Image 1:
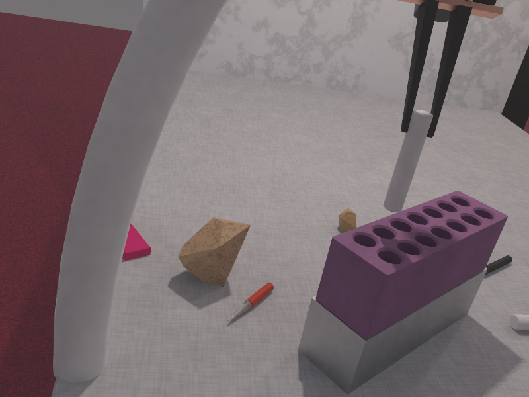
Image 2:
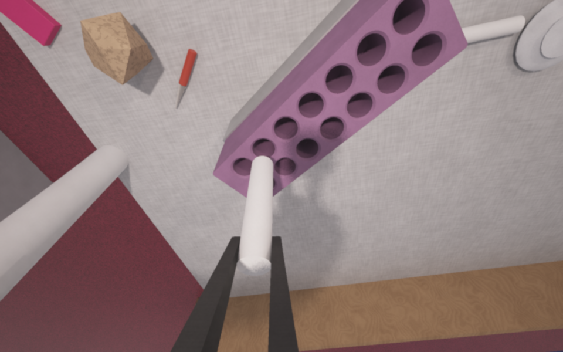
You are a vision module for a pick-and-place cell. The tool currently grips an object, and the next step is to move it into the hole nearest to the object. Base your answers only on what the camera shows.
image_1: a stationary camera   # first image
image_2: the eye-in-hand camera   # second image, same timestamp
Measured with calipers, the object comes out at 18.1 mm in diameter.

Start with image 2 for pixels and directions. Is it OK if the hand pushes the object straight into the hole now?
Yes. It's lined up and straight, so push it straight in.
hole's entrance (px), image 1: (384, 231)
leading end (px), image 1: (392, 208)
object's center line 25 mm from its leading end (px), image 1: (399, 184)
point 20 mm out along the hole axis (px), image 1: (390, 214)
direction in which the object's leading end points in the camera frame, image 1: [-0.17, 0.87, 0.46]
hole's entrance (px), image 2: (263, 150)
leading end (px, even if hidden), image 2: (262, 164)
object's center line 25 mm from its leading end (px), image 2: (261, 182)
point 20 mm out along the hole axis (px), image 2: (262, 161)
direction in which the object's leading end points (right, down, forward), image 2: [-0.02, -0.59, 0.81]
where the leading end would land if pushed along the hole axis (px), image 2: (264, 149)
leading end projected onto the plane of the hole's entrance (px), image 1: (384, 231)

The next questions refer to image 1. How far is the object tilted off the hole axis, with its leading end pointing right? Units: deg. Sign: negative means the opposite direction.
0
